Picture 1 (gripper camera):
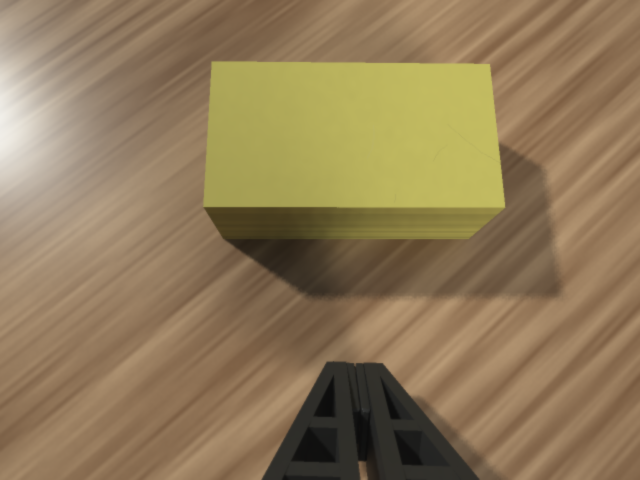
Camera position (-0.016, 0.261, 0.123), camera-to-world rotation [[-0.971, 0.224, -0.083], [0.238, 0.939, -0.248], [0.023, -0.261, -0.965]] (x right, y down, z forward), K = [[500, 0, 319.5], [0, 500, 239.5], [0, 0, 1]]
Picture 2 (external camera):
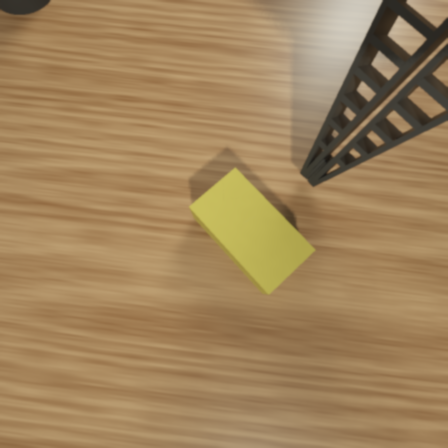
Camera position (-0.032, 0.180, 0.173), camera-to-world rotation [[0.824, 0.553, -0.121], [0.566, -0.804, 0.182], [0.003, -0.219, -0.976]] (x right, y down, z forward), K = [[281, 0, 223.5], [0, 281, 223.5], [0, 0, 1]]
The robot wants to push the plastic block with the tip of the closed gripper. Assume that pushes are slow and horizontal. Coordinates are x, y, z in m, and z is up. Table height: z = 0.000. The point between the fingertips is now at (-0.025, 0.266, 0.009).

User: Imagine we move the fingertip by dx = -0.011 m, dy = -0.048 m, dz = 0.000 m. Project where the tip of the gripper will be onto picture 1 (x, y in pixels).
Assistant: (346, 178)

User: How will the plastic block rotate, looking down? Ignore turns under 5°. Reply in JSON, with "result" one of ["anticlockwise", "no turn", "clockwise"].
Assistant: {"result": "no turn"}

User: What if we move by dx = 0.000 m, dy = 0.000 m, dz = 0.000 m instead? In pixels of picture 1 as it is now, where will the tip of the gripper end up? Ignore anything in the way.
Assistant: (351, 386)

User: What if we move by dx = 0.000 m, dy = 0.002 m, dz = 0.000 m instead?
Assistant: (355, 395)

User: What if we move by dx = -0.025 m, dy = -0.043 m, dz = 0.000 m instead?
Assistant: (408, 184)
